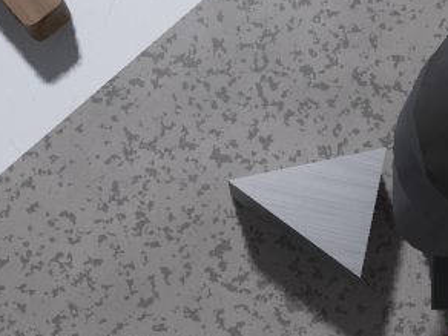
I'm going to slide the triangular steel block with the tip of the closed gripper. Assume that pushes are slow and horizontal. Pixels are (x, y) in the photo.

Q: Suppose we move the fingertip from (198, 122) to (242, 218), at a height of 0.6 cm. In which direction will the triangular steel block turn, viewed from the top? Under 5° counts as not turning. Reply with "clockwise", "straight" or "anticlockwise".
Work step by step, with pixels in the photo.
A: In the photo, it goes mostly down.
The center of mass is at (322, 208). Projected to the push's height, it's at (321, 212).
The push's line passes left of the center of mass.
Pushing down, left of the center of mass, turns it counterclockwise.
Answer: anticlockwise
